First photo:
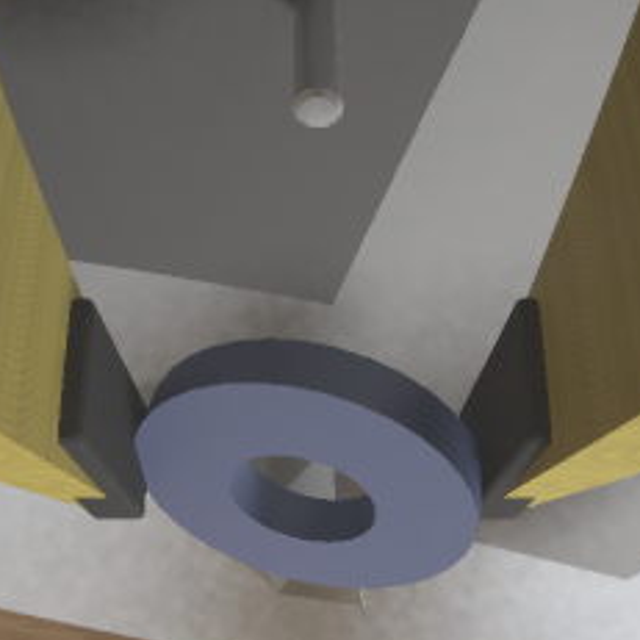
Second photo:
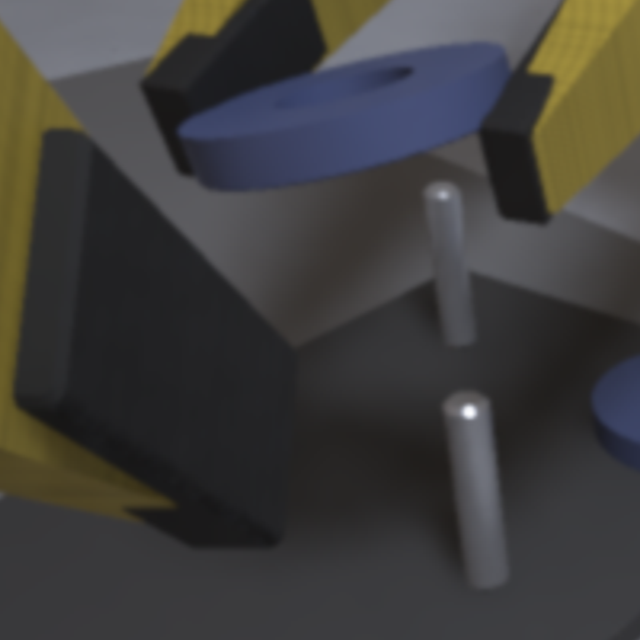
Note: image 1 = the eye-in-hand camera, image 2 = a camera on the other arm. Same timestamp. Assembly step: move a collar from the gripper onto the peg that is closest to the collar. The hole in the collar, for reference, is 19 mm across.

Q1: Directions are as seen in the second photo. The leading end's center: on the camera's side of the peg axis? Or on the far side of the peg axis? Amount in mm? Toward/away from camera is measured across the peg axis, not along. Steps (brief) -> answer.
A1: The second photo: leading end at [361, 138], peg at [465, 399]
The first photo: leading end at [314, 457], peg at [318, 111]
Let g be the gap along the axis, d the offset away from the second photo's camera, and s the offset to the right in the second photo
s ≈ -9.9 mm
In the second photo it looks 36.4 mm out along the axis: 0.88 g + 0.48 d + 0.01 s = 36.4
In the first photo it looks 43.4 mm out along the axis: 0.56 g - 0.72 d - 0.4 s = 43.4
Solving: g = 50.1 mm, d = -15.8 mm
=> 15.8 mm to the camera's side

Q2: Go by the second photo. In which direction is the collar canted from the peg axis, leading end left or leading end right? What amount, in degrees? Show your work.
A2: Leading end at [361, 138]
10 mm back along its center line: [336, 64]
If it were straight, that would be at [350, 64]
The difference has a component of 14.2 px left
At about 7.81 px/mm, that's 14.2 / 7.81 = 1.8 mm
Its rear end leans asin(1.8 / 10) = 10° that way, so its leading end points right
=> 10 degrees right

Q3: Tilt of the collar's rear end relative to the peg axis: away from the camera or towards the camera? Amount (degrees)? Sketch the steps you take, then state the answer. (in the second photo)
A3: If it were straight, the collar would be seen about 71° from end-on
It's seen about 80° from end-on
Its rear end leans 80 - 71 = 9° away from the camera, so its leading end points towards the camera
=> 9 degrees away

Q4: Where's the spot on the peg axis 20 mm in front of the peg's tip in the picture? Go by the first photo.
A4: [319, 194]

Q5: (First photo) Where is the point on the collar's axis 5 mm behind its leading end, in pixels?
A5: [304, 489]

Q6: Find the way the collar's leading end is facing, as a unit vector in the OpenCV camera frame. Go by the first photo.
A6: [0.24, -0.84, 0.49]

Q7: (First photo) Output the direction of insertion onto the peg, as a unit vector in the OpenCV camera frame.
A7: [0.00, -0.89, 0.47]

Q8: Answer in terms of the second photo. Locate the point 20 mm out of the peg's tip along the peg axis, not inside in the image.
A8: [452, 287]

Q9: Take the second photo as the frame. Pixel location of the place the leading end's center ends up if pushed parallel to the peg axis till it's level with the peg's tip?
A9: [408, 454]

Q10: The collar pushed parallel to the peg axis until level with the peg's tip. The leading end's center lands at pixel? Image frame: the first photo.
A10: [312, 201]

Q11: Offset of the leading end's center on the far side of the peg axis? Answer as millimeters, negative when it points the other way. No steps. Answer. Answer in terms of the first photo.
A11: 18.3

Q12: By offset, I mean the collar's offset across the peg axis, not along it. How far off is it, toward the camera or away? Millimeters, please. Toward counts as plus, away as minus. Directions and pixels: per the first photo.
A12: -18.3 mm
